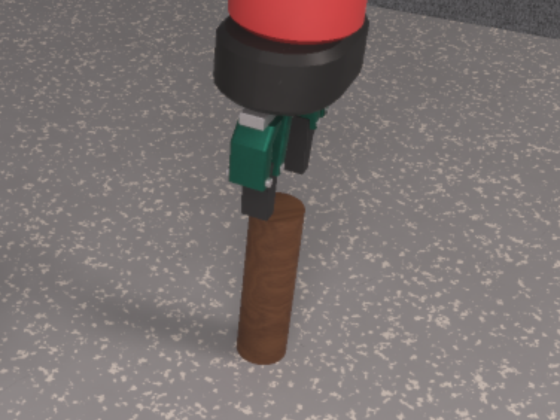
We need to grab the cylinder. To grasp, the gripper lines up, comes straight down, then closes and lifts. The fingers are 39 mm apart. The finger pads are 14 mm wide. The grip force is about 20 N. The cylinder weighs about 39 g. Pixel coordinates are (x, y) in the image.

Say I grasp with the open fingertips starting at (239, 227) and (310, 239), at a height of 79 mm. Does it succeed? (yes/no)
yes
